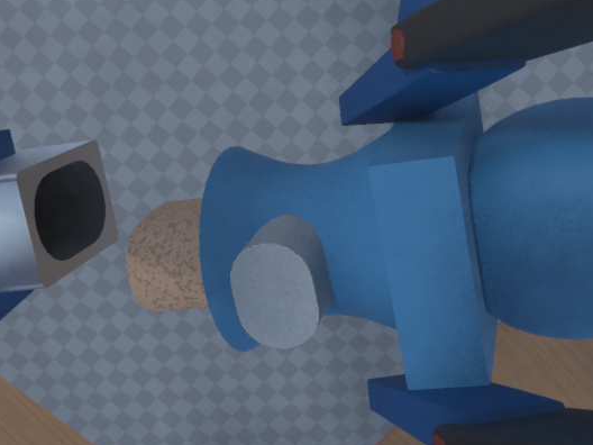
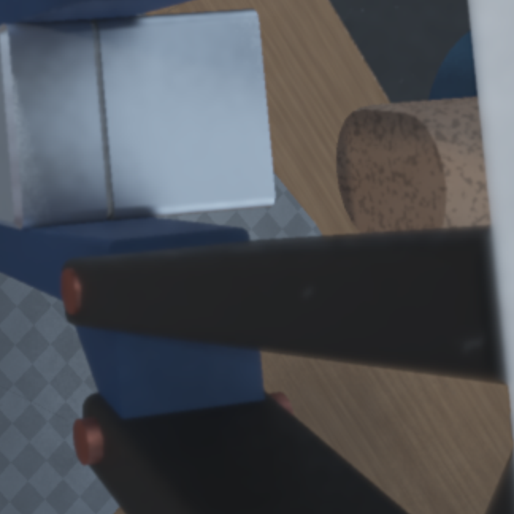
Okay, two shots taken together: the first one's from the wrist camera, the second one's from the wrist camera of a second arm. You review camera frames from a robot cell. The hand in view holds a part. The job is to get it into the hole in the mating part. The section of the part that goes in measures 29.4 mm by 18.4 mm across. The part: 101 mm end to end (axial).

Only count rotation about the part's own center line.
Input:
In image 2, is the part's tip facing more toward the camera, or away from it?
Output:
Toward

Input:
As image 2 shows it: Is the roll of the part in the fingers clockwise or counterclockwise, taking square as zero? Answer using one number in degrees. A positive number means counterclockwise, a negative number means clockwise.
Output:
-20

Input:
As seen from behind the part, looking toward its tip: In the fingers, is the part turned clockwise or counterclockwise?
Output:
Counterclockwise
